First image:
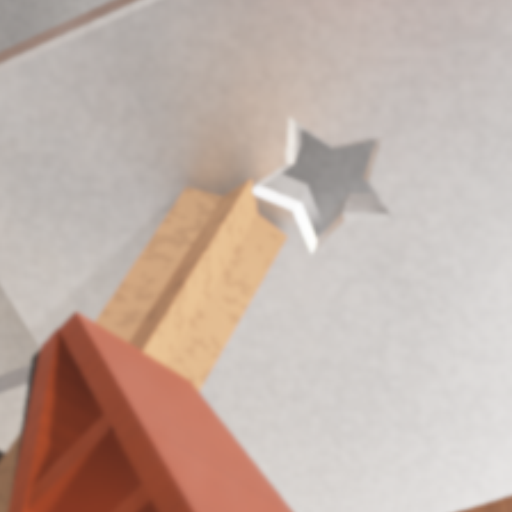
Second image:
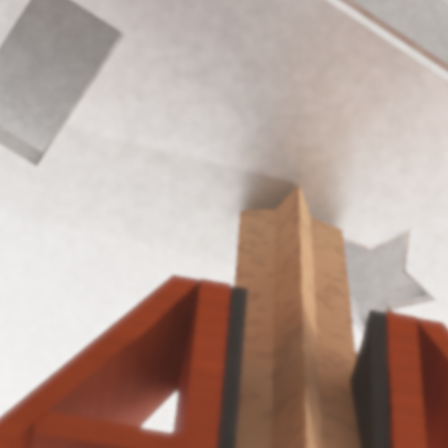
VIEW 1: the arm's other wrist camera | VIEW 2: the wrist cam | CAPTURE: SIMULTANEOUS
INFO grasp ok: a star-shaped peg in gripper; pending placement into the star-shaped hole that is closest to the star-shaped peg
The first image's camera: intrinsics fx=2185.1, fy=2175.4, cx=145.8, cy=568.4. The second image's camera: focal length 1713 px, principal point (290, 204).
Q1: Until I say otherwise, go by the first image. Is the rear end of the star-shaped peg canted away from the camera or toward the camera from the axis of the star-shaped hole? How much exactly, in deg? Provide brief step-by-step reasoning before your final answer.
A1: Tip at (230, 226)
10 mm back along its center line: (189, 292)
If it were straight, that would be at (201, 298)
The difference has a component of 1.2 px toward the camera
At about 12.73 px/mm, that's 1.2 / 12.73 = 0.1 mm
Its rear end leans asin(0.1 / 10) = 1° that way, so its tip points away from the camera
Answer: Toward, 1 degree

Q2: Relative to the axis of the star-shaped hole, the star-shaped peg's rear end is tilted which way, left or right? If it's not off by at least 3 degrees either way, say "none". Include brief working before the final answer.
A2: Tip at (230, 226)
10 mm back along its center line: (189, 292)
If it were straight, that would be at (201, 298)
The difference has a component of 13.1 px left
At about 15.06 px/mm, that's 13.1 / 15.06 = 0.9 mm
Its rear end leans asin(0.9 / 10) = 5° that way, so its tip points right
Answer: Left

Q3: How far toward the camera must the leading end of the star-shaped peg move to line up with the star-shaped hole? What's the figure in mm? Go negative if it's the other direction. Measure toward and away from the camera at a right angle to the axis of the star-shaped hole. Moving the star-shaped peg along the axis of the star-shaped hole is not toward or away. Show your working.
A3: The first image: tip at (230, 226), star-shaped hole at (325, 184)
The second image: tip at (288, 235), star-shaped hole at (369, 282)
Let g be the gap along the axis, d the offset away from the first image's camera, and s the offset to the right in the first image
s ≈ -5.1 mm
In the first image it looks 4.8 mm out along the axis: 0.48 g + 0.88 d + 0.03 s = 4.8
In the second image it looks -5.6 mm across the axis (right is positive): -1.0 d + 0.04 s = -5.6
Solving: g = 0.4 mm, d = 5.4 mm
Answer: 5.4

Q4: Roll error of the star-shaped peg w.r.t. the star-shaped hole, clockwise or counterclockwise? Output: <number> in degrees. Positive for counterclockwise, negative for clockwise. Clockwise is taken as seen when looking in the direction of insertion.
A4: 23

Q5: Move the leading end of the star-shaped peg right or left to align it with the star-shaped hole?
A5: Right

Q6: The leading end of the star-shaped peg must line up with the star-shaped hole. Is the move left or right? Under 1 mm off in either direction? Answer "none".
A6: Right
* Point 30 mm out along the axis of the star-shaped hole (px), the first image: (242, 424)
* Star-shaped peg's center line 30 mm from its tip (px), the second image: (289, 390)
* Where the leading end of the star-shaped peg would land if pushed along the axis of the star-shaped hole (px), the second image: (288, 233)
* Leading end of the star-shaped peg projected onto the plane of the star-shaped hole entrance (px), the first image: (231, 222)

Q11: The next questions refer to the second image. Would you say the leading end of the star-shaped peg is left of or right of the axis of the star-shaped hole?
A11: Left

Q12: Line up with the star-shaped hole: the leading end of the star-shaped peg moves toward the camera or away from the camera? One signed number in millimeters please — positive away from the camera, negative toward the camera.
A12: 4.6

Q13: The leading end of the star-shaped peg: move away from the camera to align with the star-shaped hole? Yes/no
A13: Yes
